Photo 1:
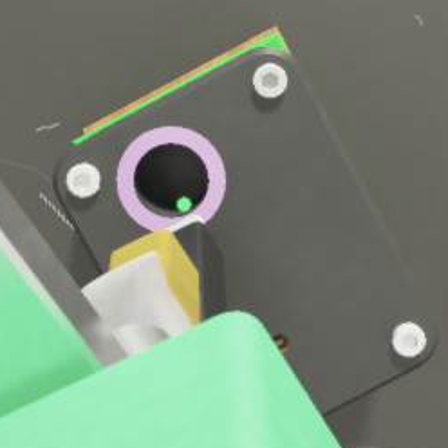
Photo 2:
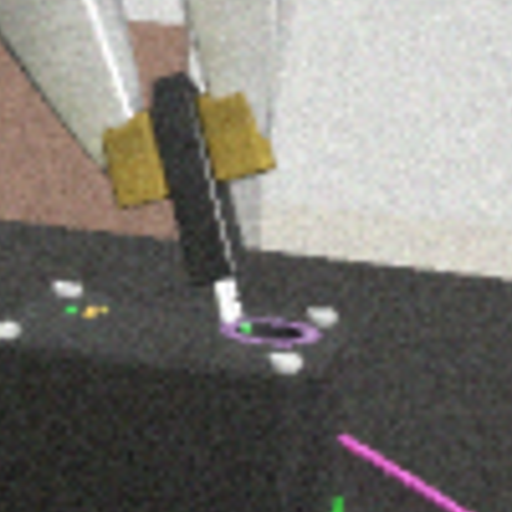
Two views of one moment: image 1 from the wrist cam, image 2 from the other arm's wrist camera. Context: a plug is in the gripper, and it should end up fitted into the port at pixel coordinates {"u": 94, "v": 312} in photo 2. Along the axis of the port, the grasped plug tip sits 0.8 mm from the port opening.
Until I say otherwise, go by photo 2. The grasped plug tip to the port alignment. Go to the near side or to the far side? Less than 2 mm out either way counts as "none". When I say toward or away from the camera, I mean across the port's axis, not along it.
Far side
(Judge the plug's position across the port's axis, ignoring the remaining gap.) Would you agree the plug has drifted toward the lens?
Yes
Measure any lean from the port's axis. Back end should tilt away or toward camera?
toward
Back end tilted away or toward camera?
away
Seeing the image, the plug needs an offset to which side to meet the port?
The left
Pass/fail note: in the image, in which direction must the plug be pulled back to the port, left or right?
Left
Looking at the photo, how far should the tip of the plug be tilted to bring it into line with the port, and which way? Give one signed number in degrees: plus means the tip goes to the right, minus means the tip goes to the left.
-17°
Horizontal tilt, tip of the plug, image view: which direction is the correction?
Left
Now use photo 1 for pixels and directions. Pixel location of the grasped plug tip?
(179, 229)
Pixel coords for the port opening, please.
(264, 351)
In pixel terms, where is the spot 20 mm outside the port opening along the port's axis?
(267, 398)
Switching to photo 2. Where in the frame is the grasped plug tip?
(232, 319)
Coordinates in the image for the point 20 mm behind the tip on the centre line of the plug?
(203, 206)
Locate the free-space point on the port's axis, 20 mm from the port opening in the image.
(98, 198)
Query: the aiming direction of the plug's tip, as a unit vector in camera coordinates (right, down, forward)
[0.25, 0.96, 0.09]
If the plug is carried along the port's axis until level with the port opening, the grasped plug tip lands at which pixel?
(231, 324)
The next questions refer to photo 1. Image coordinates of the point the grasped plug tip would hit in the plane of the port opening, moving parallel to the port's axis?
(179, 228)
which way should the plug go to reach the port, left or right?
right
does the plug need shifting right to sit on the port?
yes
